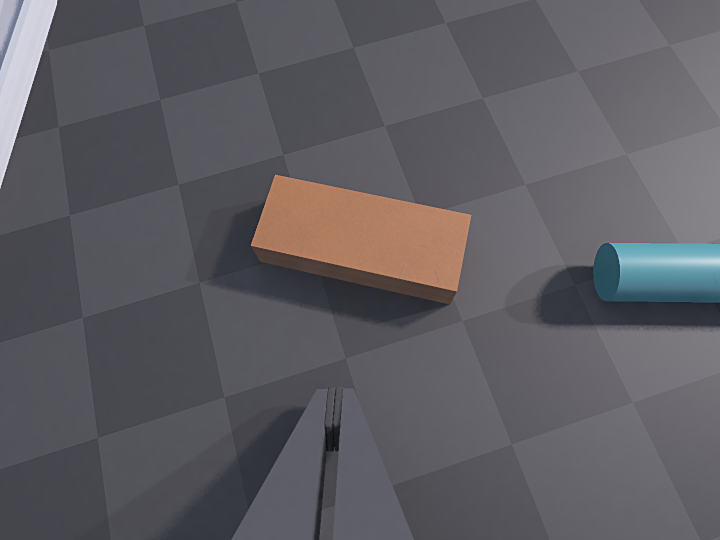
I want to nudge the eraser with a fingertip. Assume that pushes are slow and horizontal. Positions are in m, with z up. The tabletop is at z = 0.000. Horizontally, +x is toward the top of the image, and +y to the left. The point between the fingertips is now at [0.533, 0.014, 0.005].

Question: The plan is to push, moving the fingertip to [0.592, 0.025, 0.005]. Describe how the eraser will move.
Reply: It slides, and turns clockwise by about 35° (seen from above).

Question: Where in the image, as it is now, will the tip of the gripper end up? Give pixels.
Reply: [306, 209]

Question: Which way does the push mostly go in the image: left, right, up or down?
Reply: up

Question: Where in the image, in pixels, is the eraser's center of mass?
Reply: [362, 239]

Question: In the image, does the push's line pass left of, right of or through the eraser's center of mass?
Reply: Left of it

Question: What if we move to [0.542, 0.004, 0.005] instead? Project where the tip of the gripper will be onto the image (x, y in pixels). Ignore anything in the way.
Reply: [372, 367]

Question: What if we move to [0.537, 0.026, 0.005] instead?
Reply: [292, 385]

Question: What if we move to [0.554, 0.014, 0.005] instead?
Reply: [337, 325]
